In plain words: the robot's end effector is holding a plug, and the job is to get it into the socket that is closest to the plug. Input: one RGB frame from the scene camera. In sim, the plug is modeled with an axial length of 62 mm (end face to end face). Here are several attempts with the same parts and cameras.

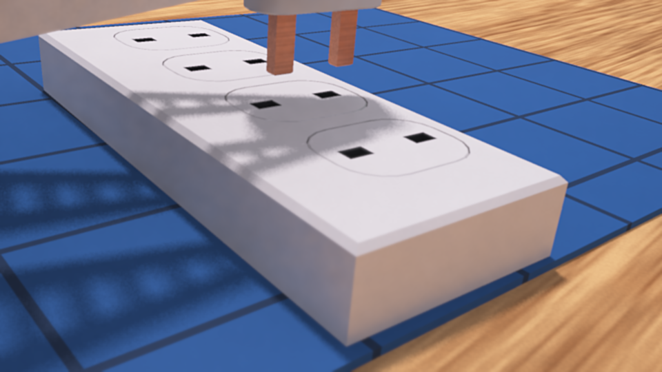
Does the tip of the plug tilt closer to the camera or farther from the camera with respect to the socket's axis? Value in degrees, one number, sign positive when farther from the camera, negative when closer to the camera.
0.0
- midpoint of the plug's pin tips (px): x=311, y=68
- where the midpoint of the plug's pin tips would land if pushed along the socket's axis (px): x=308, y=100
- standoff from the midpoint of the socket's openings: 9.4 mm

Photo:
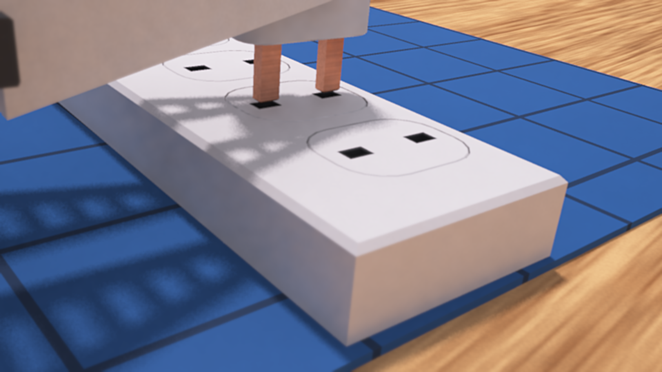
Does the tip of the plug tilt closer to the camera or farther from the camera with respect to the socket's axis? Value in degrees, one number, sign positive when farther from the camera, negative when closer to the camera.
0.0
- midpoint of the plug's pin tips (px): x=297, y=94
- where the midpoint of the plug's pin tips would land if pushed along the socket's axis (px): x=297, y=99
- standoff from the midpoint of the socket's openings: 1.3 mm

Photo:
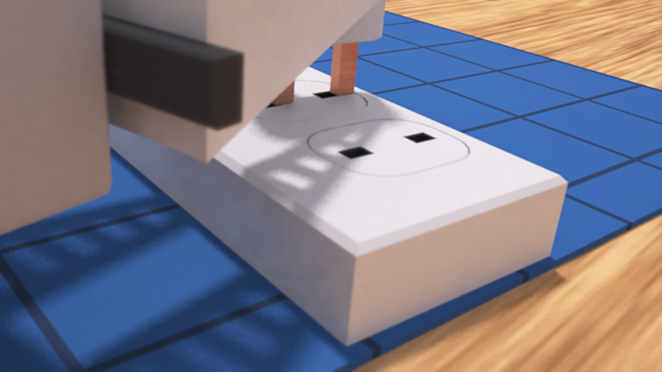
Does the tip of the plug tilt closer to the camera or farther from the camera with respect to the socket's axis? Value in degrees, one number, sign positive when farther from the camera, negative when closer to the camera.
0.0
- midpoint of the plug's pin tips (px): x=312, y=98
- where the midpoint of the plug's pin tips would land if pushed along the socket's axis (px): x=312, y=98
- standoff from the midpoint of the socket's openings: 0.1 mm

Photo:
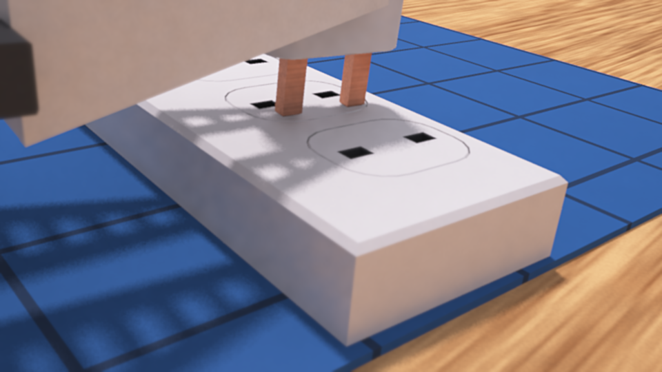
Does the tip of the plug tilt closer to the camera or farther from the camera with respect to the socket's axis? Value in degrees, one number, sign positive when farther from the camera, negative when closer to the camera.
1.3
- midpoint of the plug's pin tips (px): x=320, y=108
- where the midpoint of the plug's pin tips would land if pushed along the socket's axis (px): x=320, y=110
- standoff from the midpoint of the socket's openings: 0.4 mm
